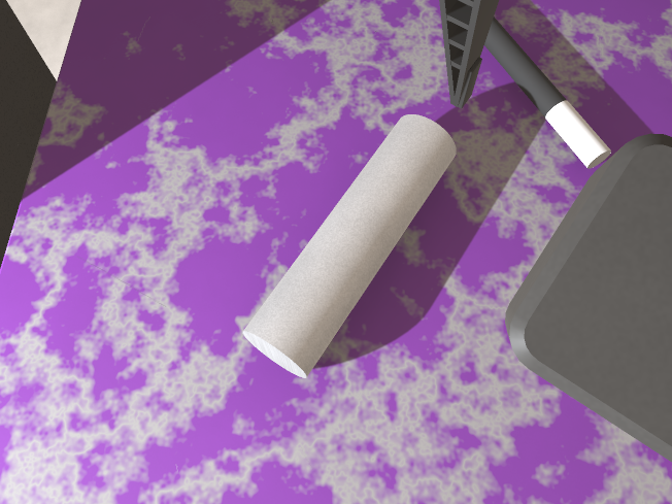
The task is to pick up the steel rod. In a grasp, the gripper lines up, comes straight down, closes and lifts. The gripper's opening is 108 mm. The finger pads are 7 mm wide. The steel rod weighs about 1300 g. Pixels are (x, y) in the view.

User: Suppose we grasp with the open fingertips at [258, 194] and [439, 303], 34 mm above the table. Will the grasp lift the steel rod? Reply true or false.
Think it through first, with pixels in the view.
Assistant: Way in: clear.
The fingers overlap it by 4 mm from their tips.
They meet a corner or a slope.
That's too steep for friction to hold.
Answer: false
